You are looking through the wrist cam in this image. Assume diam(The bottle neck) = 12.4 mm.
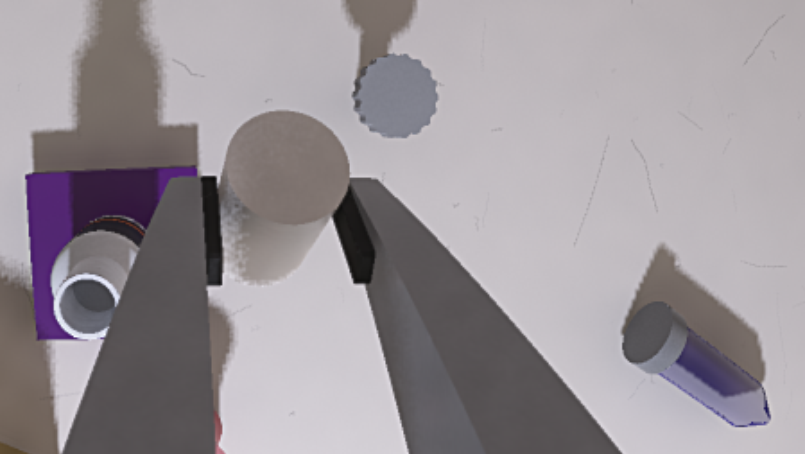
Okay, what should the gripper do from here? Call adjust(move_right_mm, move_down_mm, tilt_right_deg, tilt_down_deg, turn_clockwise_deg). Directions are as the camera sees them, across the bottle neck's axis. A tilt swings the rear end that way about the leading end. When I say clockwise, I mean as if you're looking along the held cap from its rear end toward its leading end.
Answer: adjust(-28.7, 14.0, -3, 29, 0)

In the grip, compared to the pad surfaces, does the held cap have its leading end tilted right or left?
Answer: left

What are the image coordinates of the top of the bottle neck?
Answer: [87, 306]

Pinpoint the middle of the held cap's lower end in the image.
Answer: [257, 239]

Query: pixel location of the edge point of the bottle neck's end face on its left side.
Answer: [53, 306]

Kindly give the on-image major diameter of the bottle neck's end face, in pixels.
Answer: 70 px

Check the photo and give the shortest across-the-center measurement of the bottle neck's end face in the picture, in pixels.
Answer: 66 px

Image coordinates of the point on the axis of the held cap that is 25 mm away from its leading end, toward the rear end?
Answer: [286, 171]

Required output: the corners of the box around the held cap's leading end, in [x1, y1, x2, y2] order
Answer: [207, 193, 306, 287]

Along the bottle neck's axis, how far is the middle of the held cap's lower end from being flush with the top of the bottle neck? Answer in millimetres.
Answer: 11.9 mm

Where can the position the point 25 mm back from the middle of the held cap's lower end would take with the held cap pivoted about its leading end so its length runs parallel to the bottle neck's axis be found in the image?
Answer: [277, 269]

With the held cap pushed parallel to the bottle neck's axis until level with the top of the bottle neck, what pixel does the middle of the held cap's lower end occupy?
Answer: [250, 228]
